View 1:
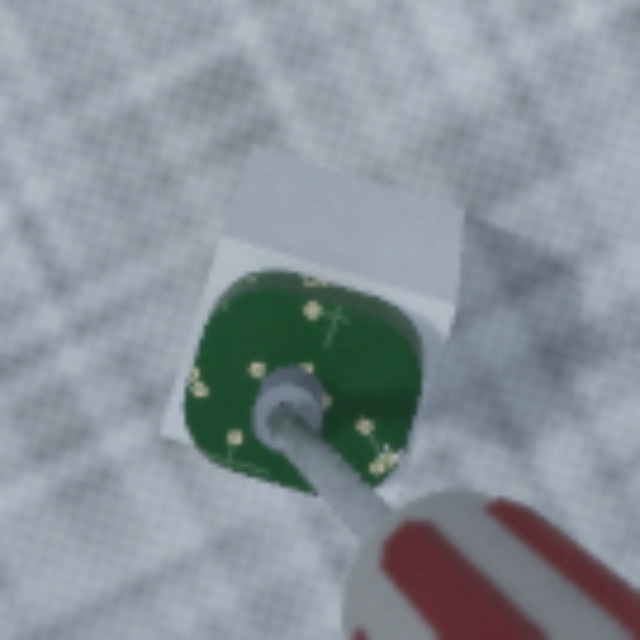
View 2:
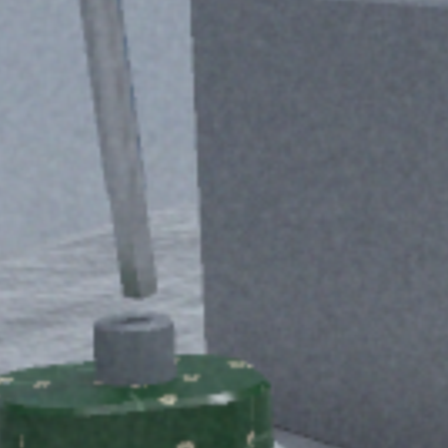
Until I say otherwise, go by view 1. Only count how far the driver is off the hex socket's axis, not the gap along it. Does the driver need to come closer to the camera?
No.
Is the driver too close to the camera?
Yes.
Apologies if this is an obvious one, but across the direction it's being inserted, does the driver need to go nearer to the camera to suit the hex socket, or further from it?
further
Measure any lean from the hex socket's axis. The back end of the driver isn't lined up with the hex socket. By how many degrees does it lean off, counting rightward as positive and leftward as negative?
+9°
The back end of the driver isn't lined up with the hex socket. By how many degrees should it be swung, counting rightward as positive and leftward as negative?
-9°
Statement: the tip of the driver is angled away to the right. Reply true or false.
false
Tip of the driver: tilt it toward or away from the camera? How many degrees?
Toward, 18°
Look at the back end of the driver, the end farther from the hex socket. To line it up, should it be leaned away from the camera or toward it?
Away
